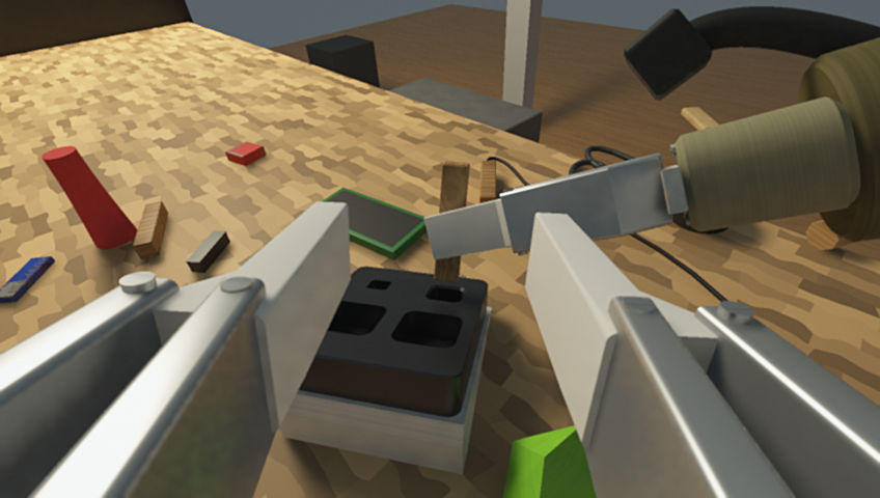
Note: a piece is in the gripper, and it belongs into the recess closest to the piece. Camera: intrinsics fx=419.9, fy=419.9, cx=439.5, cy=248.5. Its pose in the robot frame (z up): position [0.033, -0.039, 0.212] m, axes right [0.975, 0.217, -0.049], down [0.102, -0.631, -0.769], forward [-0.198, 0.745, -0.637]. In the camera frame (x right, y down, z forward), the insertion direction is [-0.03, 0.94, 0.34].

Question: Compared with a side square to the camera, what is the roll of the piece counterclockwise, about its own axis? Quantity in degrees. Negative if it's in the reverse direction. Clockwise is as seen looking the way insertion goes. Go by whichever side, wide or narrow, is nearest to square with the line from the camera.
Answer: -4
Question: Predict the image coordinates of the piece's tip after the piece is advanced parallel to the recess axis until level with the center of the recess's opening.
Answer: [446, 294]
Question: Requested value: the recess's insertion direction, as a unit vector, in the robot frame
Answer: [0.00, -0.35, -0.94]
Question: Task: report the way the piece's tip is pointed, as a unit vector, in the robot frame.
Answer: [-0.04, -0.38, -0.92]
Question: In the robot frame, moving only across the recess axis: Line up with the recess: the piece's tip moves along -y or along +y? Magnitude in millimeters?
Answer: 1 mm +y
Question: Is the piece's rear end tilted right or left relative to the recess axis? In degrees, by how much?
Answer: 3° right
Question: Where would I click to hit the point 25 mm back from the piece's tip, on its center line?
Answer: [450, 236]
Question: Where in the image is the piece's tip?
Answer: [446, 276]
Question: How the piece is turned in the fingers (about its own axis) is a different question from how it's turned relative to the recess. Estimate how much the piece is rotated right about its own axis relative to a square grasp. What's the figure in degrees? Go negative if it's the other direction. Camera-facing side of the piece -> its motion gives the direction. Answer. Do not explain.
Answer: 23
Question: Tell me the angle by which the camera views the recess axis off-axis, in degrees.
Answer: 64
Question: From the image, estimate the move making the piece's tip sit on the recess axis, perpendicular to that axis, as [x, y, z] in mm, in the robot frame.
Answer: [-0.6, 1.0, -0.4]
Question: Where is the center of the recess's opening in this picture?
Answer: [445, 293]
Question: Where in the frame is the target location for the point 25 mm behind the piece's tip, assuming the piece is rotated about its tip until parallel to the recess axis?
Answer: [448, 236]
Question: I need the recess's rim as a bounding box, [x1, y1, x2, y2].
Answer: [426, 284, 464, 302]
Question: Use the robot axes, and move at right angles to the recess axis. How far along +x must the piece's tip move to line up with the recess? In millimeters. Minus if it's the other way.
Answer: -1
